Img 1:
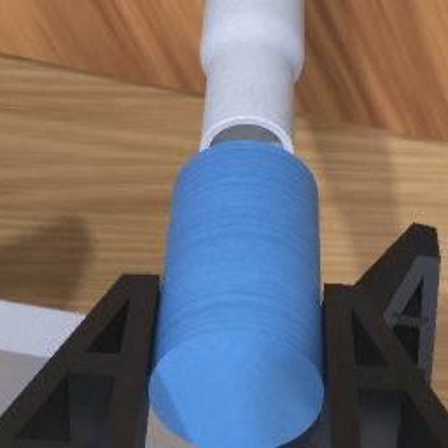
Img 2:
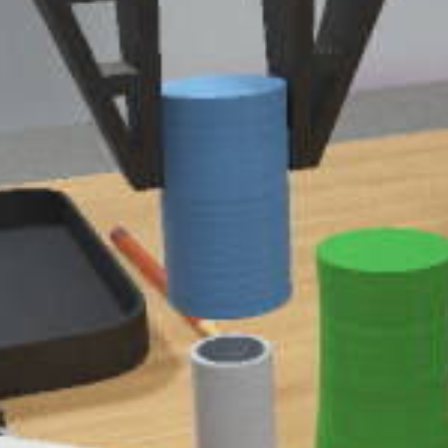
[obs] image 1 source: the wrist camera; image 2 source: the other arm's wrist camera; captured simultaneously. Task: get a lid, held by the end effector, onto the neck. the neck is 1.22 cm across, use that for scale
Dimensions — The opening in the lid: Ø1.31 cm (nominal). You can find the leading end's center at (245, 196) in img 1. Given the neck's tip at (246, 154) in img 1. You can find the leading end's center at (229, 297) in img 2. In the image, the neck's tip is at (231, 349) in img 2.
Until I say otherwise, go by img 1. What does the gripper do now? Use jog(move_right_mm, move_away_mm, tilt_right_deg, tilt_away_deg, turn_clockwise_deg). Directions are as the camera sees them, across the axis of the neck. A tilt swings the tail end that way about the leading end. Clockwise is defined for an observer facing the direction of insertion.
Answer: jog(-0.2, 0.1, 0, 0, 0)

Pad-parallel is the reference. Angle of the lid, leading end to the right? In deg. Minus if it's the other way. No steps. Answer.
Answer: 0
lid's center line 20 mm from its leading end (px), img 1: (239, 317)
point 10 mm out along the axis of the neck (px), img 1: (243, 207)
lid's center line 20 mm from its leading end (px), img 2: (222, 161)
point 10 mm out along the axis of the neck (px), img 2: (227, 285)
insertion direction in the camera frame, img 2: [0.05, 0.94, 0.34]
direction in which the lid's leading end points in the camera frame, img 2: [0.05, 0.94, 0.33]
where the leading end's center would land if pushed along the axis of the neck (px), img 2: (232, 348)
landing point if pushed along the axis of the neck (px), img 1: (248, 154)
